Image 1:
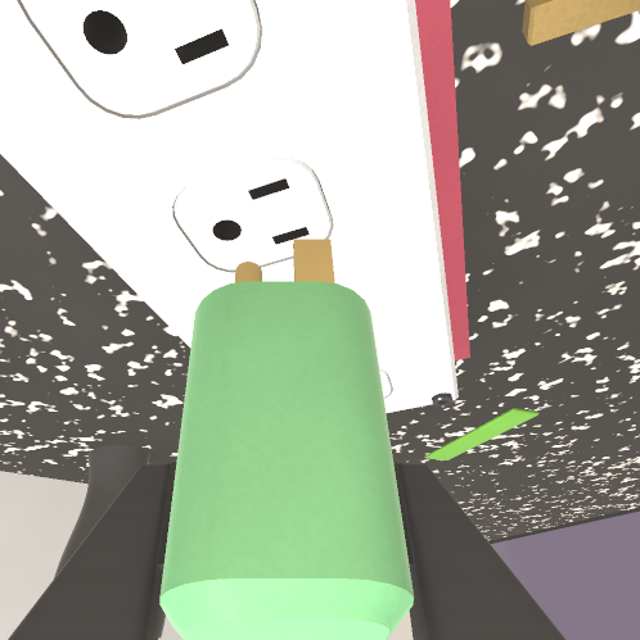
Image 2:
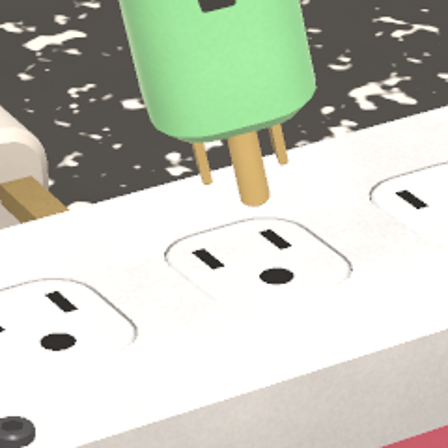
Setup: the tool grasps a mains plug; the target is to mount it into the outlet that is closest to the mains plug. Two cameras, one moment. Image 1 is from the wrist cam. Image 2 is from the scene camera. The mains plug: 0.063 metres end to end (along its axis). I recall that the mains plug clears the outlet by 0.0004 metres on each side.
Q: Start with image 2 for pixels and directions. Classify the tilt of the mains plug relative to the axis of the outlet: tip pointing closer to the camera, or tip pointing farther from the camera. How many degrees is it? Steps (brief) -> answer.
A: If it were straight, the mains plug would be seen about 63° from end-on
It's seen about 58° from end-on
Its back end leans 63 - 58 = 5° closer to the camera, so its tip points farther from the camera
Answer: 5° farther

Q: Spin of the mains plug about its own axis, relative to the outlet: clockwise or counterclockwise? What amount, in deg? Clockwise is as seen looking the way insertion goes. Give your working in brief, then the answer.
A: Across its tip, its midline runs from [206, 192] to [291, 170]
Matched to the outlet, that would run from [211, 199] to [286, 163]
So it's rolled about 20° clockwise
Answer: 20° clockwise

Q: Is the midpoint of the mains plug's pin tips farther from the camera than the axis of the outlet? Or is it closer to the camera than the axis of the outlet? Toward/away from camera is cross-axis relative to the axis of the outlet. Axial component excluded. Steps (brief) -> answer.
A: Image 2: tip at [249, 181], outlet at [258, 261]
Image 1: tip at [281, 270], outlet at [255, 221]
Let g be the gap along the axis, d the offset away from image 2's camera, and s the offset to the right in image 2
s ≈ -1.1 mm
In image 2 it looks 12.9 mm out along the axis: 0.88 g + 0.47 d = 12.9
In image 1 it looks 4.1 mm across the axis (right is positive): 0.98 d - 0.2 s = 4.1
Solving: g = 12.5 mm, d = 4.0 mm
Answer: Farther
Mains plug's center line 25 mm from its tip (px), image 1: [282, 377]
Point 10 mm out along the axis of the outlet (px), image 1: [257, 262]
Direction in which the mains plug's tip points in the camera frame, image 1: [0.00, -0.80, 0.60]
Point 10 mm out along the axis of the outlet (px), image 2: [256, 206]
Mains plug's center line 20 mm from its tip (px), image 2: [225, 75]
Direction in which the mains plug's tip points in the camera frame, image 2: [0.14, 0.77, 0.62]
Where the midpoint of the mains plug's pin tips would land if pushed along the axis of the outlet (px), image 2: [250, 250]
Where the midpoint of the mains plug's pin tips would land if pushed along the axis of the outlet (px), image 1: [276, 219]
